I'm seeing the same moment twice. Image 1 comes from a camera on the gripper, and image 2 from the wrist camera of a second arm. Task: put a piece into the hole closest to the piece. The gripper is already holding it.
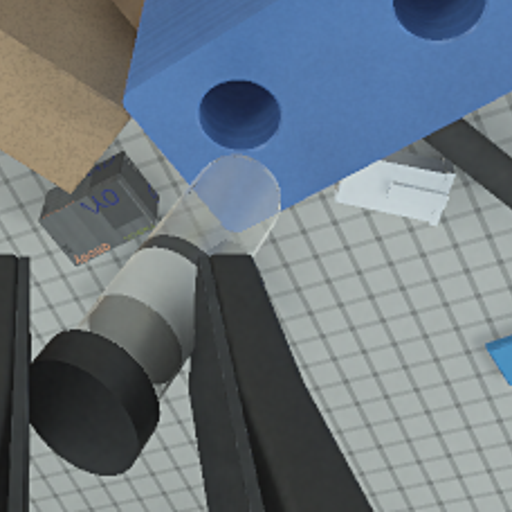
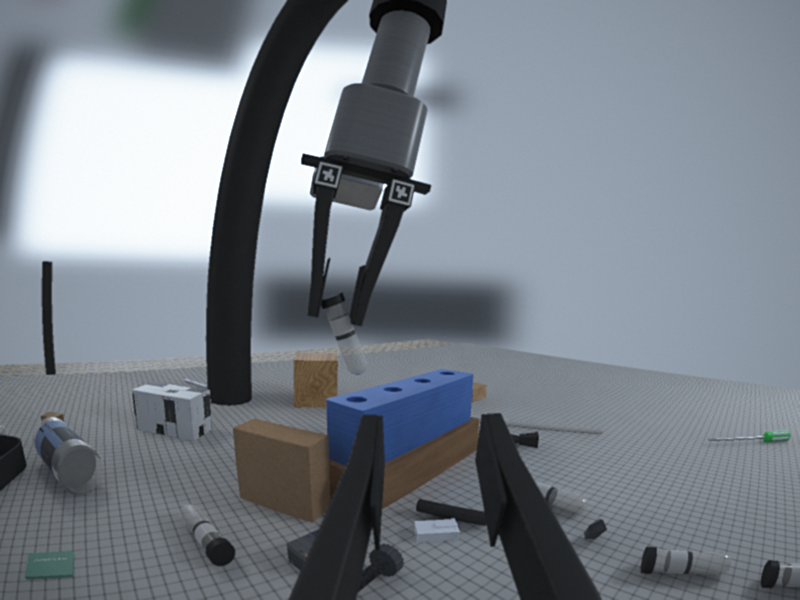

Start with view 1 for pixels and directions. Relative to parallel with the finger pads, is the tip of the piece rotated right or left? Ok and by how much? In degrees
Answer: right, 32°
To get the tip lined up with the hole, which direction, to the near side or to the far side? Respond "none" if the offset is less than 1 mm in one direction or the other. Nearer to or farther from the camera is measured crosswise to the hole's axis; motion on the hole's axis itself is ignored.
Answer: none
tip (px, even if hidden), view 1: (252, 177)
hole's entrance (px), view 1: (239, 116)
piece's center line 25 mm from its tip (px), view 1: (190, 262)
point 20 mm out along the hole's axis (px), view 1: (238, 179)
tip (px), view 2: (360, 373)
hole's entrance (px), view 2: (356, 399)
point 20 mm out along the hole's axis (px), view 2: (356, 372)
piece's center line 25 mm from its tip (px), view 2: (347, 341)
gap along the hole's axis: 18.8 mm
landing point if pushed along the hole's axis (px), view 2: (360, 399)
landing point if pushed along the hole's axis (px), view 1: (252, 118)
